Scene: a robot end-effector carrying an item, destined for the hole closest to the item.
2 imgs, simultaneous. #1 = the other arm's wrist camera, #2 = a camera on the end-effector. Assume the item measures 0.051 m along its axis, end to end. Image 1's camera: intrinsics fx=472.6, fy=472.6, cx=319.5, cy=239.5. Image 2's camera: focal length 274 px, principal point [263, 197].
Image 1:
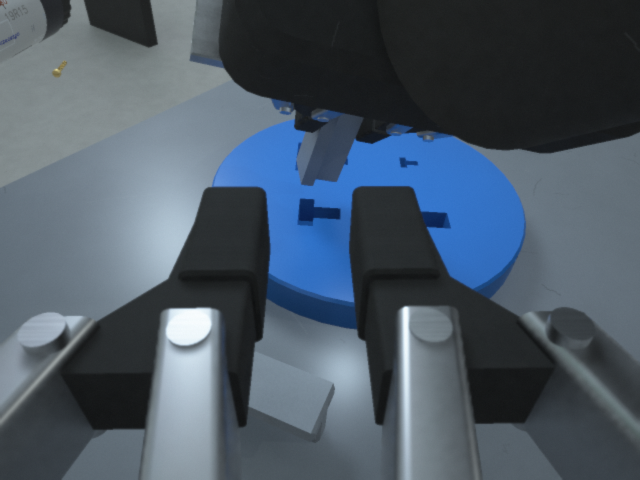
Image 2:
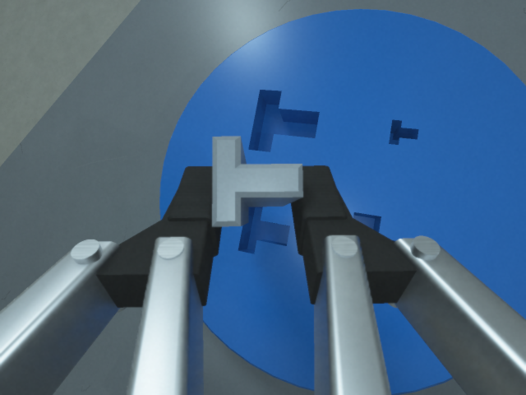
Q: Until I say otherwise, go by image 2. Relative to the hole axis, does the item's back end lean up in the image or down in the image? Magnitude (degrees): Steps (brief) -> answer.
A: Leading end at [257, 197]
50 mm back along its center line: [257, 180]
If it were straight, that would be at [203, 168]
The difference has a component of 13.2 px down in the image
At about 4.52 px/mm, that's 13.2 / 4.52 = 2.9 mm
Its back end leans asin(2.9 / 50) = 3° that way, so its leading end points up in the image
Final answer: down, 3°

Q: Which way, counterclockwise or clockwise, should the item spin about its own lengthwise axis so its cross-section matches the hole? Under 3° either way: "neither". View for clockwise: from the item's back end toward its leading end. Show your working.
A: Across its leading end, its midline runs from [236, 197] to [279, 197]
Matched to the hole, that would run from [236, 193] to [279, 201]
So it's rolled about 11° counterclockwise
Final answer: clockwise

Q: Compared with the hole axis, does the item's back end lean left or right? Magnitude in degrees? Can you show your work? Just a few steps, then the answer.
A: Leading end at [257, 197]
50 mm back along its center line: [257, 180]
If it were straight, that would be at [203, 168]
The difference has a component of 52.2 px right
At about 4.37 px/mm, that's 52.2 / 4.37 = 11.9 mm
Its back end leans asin(11.9 / 50) = 14° that way, so its leading end points left
Final answer: right, 14°

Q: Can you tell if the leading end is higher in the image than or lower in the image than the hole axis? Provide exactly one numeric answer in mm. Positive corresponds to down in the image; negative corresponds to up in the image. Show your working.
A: Leading end at [257, 197], hole at [264, 231]
Gap along the axis ≈ 12.4 mm
Pushed straight in, it lands at [264, 201]
Its miss has a component of 30.1 px up in the image
Scale that way ≈ 2.29 px/mm
Offset = 30.1 / 2.29 = 13.1 mm
Final answer: -13.1
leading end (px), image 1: [316, 176]
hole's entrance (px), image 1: [319, 212]
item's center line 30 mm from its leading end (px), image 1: [336, 125]
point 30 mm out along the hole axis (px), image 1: [323, 161]
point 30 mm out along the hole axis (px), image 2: [245, 230]
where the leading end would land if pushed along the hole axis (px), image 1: [315, 196]

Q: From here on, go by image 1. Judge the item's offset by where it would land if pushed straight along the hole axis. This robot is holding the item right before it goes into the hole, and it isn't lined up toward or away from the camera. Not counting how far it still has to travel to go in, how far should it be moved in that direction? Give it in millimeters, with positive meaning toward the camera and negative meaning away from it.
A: +12.9 mm
